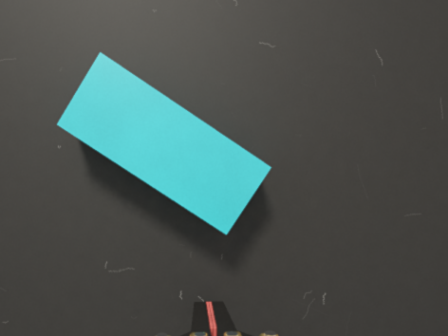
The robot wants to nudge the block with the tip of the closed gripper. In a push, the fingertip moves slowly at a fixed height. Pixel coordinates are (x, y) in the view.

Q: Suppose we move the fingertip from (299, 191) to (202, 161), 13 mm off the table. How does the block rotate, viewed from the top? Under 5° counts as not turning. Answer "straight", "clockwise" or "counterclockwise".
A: straight
